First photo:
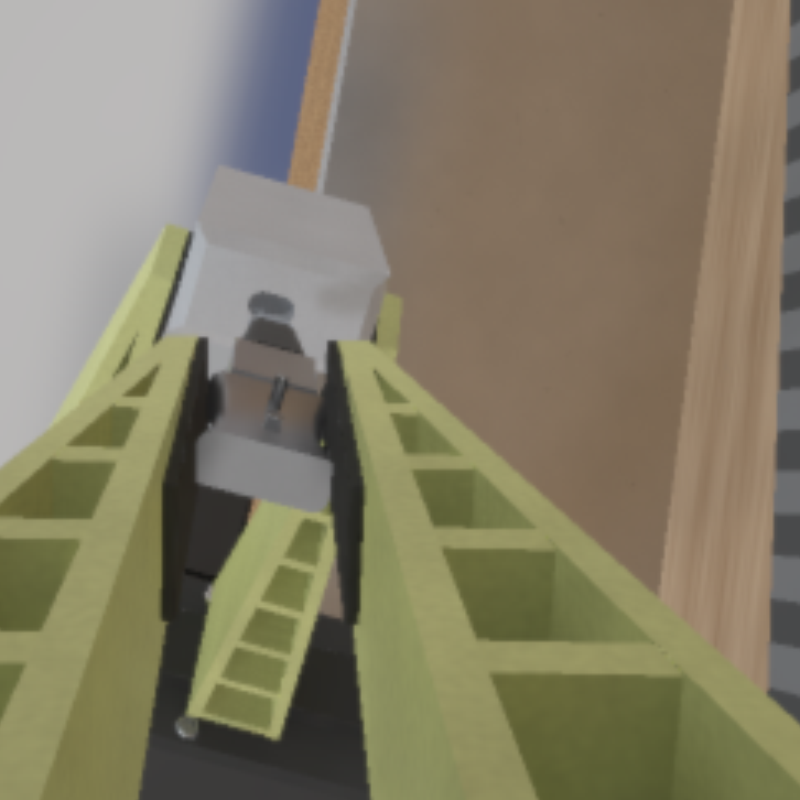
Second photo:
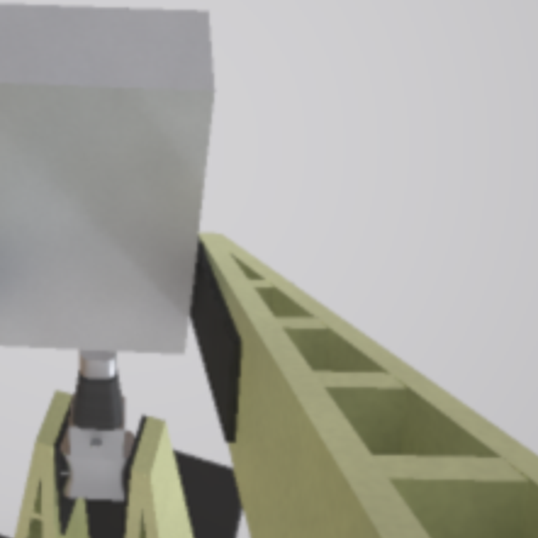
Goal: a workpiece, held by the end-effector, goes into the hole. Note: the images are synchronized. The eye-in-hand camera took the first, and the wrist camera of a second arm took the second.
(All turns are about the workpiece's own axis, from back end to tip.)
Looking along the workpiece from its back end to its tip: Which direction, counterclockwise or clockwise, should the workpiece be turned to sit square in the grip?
counterclockwise
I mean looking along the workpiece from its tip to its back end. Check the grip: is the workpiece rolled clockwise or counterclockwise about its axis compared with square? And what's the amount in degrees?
counterclockwise, 14 degrees
